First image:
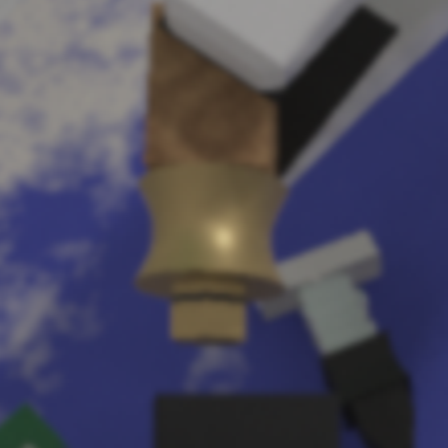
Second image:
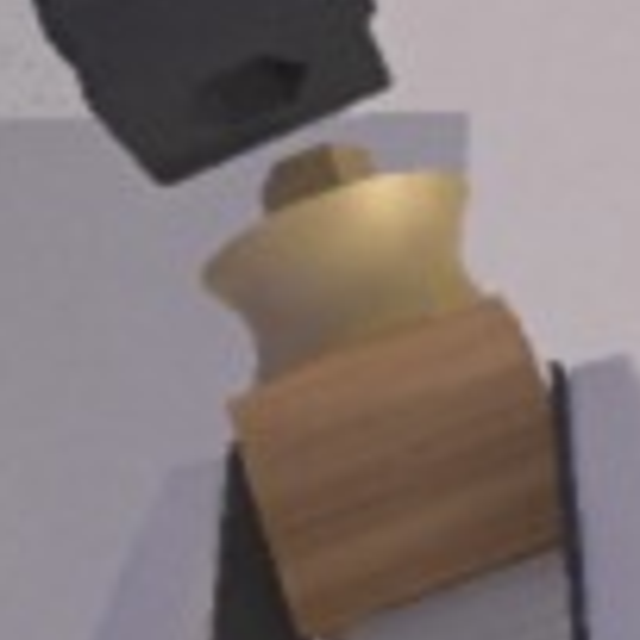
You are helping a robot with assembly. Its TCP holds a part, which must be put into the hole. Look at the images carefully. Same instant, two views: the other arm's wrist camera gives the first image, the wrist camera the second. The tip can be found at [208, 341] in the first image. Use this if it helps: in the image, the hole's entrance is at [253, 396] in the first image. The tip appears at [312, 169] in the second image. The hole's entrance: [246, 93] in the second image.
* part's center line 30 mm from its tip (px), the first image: [216, 116]
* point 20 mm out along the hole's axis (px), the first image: [255, 242]
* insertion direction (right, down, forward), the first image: [0.00, 0.99, -0.16]
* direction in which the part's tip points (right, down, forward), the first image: [-0.01, 0.98, -0.21]
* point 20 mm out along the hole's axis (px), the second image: [325, 290]
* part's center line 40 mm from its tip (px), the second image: [458, 588]
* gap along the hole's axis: 6.8 mm
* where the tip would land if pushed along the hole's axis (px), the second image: [287, 106]
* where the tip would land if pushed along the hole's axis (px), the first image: [207, 395]
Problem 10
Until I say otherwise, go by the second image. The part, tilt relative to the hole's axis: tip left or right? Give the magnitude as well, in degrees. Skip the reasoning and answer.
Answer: right, 2.8°
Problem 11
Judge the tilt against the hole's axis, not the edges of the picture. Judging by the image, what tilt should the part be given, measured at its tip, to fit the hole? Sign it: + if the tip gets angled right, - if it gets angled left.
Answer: -2.8°
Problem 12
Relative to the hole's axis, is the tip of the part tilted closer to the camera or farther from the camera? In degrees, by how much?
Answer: farther, 0.4°
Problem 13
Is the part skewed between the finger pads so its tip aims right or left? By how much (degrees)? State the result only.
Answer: left, 8.0°
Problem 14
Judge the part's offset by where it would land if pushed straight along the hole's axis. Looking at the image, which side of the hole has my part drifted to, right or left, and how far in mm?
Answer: Right, 2.9 mm
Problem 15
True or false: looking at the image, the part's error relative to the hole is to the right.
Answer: True
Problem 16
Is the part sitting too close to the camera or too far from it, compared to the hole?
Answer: Too far
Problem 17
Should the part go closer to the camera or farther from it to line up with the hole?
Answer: Closer
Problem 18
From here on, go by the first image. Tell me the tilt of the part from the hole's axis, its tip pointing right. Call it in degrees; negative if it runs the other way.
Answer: -1.0
